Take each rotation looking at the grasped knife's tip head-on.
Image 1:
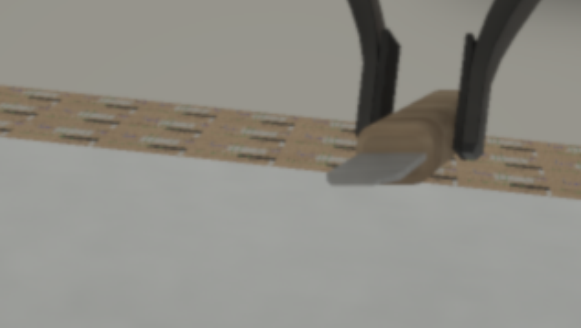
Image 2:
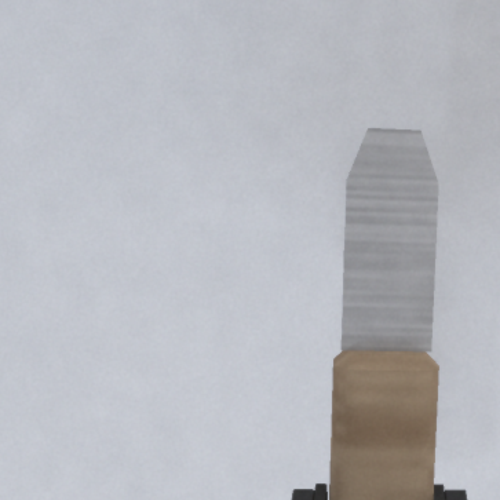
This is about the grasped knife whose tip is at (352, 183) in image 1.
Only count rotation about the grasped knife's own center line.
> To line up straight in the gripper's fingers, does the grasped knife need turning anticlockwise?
no
